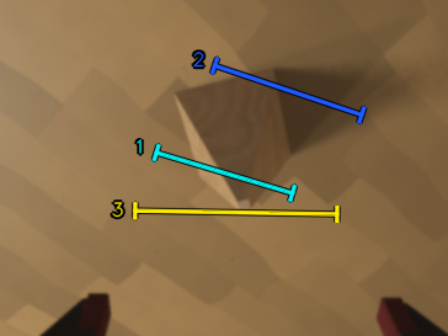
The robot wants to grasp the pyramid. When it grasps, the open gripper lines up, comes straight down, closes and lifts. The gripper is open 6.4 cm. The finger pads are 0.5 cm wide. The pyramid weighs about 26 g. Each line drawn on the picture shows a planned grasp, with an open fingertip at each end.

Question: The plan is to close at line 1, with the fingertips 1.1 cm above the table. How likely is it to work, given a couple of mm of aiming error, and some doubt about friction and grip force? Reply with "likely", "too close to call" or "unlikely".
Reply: unlikely
